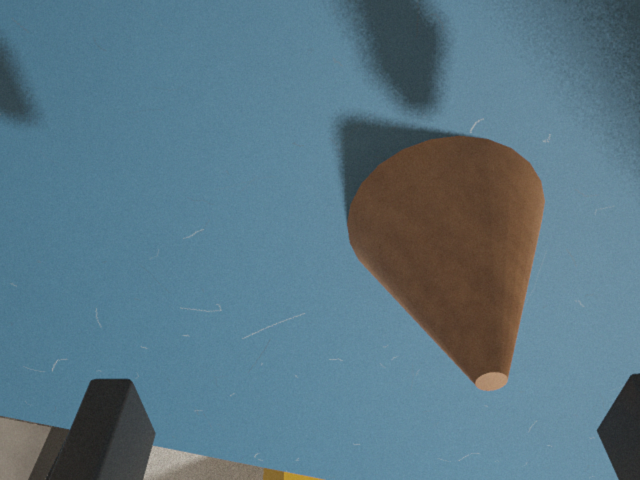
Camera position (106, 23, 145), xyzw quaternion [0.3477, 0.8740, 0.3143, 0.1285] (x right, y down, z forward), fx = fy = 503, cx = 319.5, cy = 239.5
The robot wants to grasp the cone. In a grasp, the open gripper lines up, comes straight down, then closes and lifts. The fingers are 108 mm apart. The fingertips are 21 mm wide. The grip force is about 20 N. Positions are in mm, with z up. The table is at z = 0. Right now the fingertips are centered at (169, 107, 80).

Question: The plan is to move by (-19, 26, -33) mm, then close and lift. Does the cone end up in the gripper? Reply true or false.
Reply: true

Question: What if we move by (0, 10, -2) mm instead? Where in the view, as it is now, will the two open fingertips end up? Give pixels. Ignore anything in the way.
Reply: (183, 419) and (626, 415)

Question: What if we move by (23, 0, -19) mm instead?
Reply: (117, 378) and (500, 375)

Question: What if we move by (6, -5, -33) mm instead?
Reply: (151, 305) and (533, 300)
